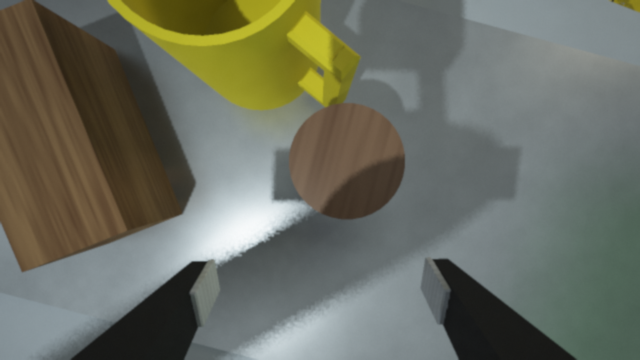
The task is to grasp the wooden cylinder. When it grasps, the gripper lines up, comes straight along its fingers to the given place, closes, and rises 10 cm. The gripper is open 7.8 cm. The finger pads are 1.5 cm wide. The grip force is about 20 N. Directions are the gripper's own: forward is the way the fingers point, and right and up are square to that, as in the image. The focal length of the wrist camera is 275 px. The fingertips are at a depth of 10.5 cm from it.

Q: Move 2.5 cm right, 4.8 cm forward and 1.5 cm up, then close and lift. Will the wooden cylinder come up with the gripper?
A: Yes
